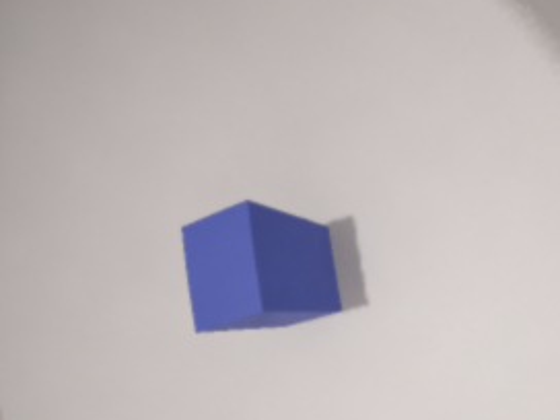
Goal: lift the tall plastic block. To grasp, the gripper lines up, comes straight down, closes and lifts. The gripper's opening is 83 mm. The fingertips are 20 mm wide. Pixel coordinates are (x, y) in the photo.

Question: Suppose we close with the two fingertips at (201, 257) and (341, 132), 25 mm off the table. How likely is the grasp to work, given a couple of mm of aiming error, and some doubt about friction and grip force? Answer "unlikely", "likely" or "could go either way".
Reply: unlikely
